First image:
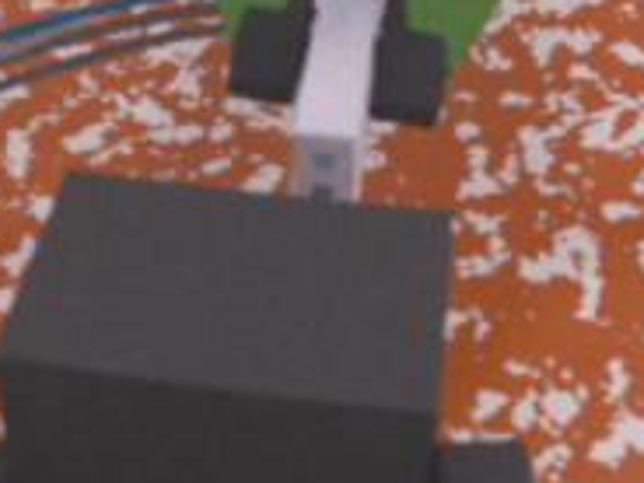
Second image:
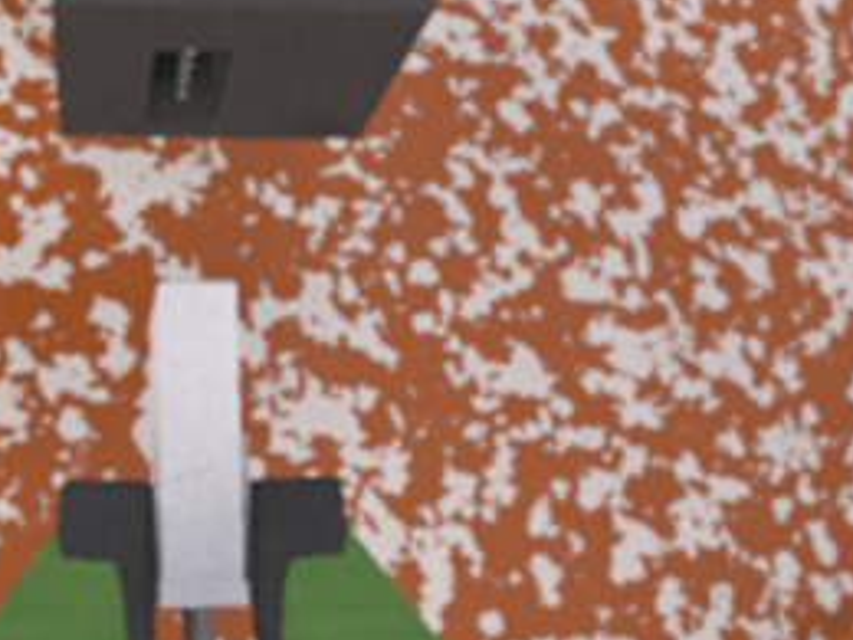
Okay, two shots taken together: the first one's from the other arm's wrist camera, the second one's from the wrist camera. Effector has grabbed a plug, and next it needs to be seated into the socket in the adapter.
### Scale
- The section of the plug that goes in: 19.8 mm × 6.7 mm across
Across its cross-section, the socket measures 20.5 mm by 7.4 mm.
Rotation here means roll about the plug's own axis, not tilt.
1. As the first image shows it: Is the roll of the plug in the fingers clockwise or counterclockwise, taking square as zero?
counterclockwise
